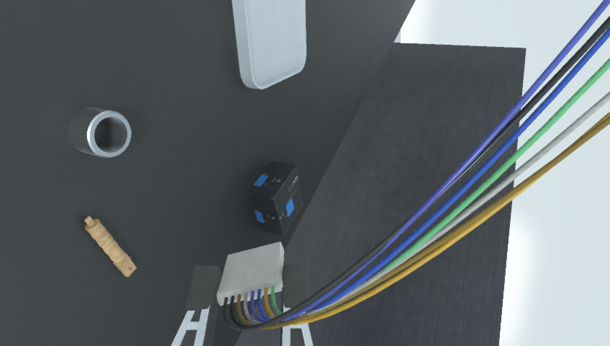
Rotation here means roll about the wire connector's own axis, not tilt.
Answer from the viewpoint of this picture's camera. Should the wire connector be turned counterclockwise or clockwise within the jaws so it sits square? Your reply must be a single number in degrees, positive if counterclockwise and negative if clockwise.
-16
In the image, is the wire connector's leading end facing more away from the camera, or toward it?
away
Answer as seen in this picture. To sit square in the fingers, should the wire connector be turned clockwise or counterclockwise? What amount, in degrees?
clockwise, 16°
